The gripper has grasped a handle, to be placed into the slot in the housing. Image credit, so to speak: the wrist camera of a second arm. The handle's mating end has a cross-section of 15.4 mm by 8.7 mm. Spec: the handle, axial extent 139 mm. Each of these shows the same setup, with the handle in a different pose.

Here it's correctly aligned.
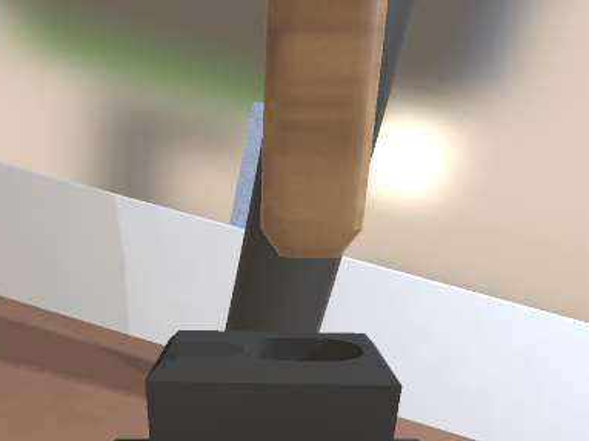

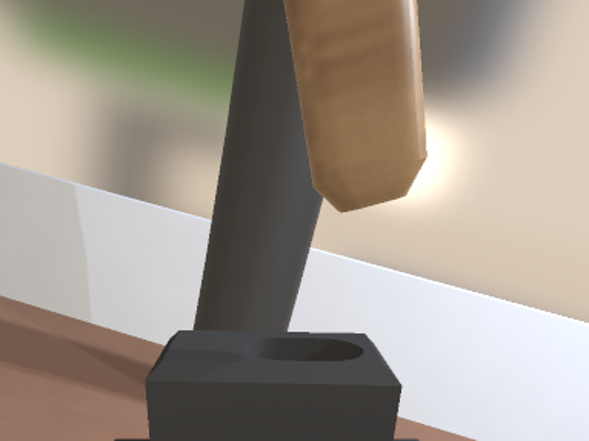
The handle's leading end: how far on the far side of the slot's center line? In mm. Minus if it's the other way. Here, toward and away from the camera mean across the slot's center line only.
-3.0
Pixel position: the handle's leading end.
(372, 203)

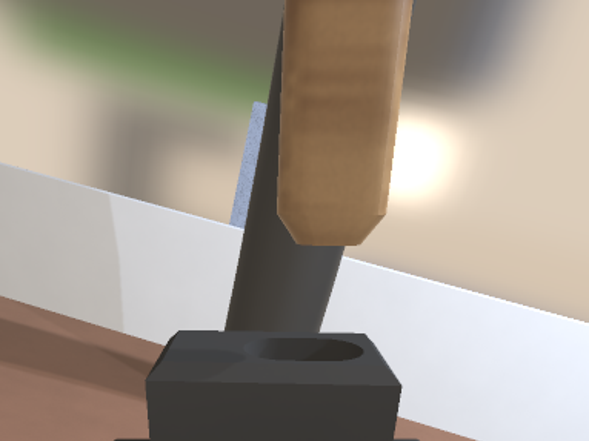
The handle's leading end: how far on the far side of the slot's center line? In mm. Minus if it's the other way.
-4.2
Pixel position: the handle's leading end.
(328, 243)

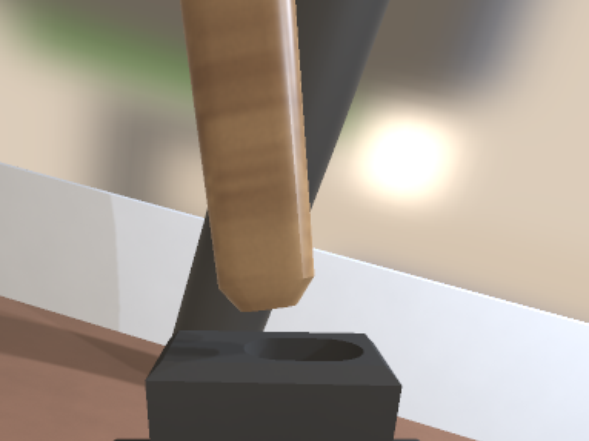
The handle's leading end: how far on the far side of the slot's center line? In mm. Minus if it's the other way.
-0.6
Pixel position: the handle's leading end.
(268, 307)

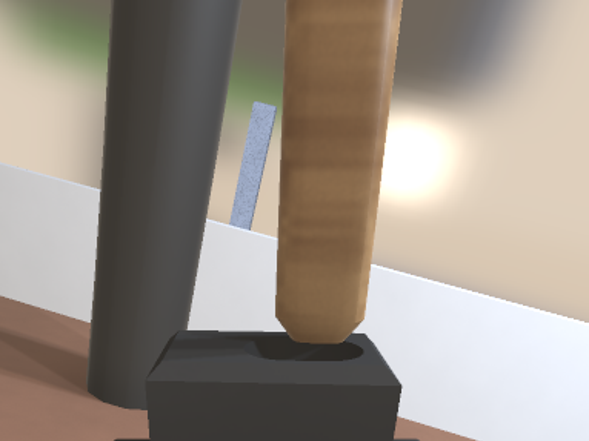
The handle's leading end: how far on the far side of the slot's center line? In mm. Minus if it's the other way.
5.8
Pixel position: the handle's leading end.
(317, 338)

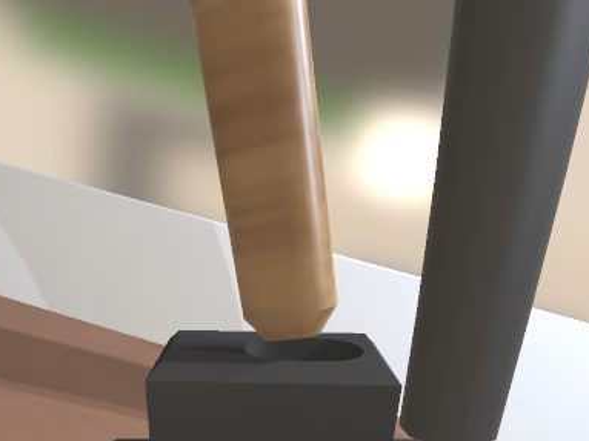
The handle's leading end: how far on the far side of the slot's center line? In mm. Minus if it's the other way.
-2.9
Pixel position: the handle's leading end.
(292, 336)

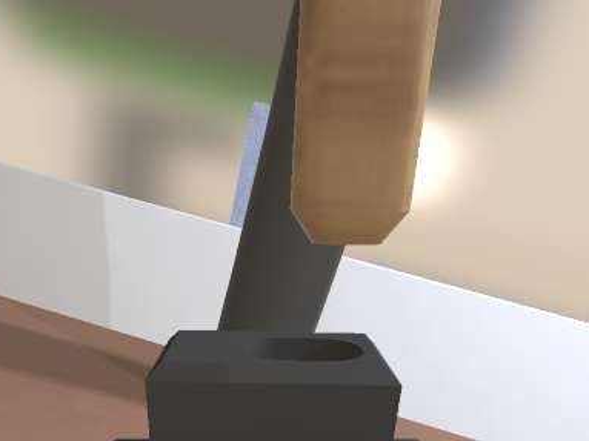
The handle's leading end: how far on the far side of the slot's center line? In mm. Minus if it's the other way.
-10.3
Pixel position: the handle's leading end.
(346, 243)

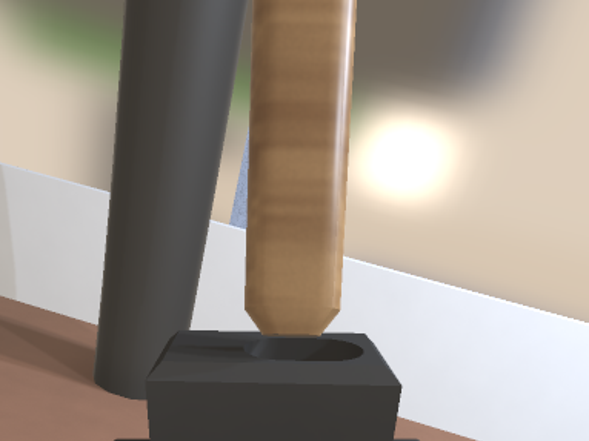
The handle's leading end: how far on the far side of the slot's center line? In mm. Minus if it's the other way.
-2.5
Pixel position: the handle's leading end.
(291, 335)
